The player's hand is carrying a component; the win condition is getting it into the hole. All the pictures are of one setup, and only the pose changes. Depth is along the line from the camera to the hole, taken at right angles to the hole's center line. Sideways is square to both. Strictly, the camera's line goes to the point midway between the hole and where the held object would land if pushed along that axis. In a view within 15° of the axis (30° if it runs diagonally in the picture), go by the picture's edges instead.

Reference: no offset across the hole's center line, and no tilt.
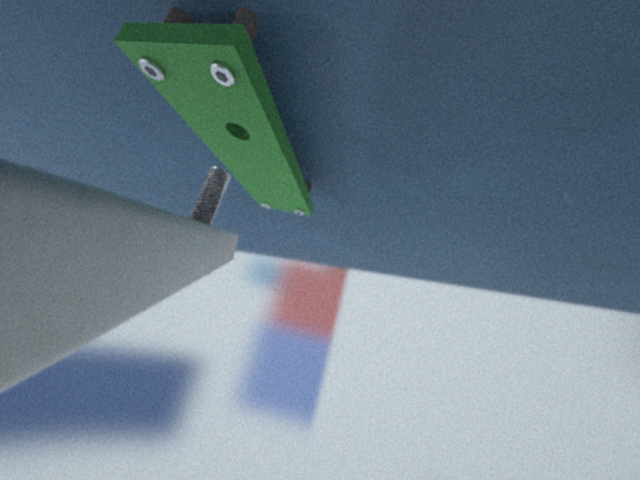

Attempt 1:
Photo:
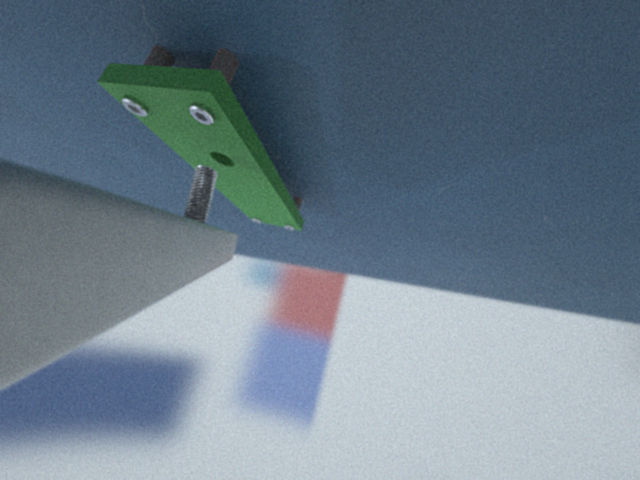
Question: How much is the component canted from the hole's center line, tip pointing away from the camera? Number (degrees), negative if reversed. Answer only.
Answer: 6

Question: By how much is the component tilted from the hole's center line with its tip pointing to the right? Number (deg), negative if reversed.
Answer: -8

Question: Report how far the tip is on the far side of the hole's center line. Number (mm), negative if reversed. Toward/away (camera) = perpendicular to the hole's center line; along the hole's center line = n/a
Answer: -2.3

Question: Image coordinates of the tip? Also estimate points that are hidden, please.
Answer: [207, 170]

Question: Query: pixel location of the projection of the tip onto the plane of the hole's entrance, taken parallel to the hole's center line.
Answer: [214, 152]

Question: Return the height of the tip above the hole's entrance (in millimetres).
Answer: 6.3
